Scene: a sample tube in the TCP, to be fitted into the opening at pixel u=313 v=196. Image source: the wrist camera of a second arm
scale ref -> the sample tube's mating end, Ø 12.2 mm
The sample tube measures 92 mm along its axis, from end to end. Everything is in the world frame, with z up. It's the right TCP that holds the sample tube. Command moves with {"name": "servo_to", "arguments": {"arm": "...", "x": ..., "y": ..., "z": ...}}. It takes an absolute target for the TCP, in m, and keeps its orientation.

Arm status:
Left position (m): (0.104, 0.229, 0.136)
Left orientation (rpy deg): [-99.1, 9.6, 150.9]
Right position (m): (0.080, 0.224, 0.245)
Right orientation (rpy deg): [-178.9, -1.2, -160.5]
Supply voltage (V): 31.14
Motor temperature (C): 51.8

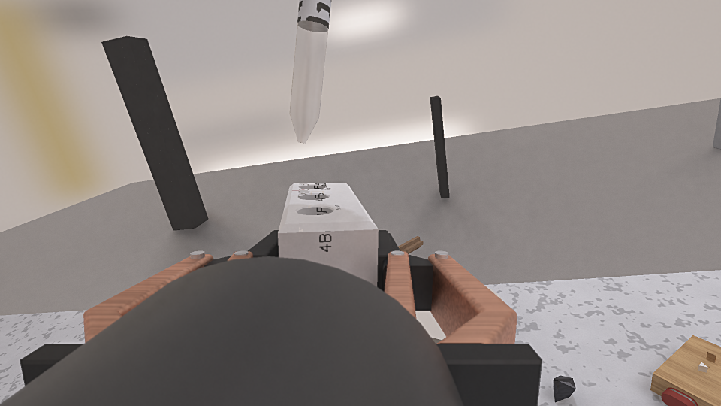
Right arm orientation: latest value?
[-178.9, -1.2, -160.5]

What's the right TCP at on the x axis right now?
0.080 m

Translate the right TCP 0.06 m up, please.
{"name": "servo_to", "arguments": {"arm": "right", "x": 0.080, "y": 0.224, "z": 0.305}}
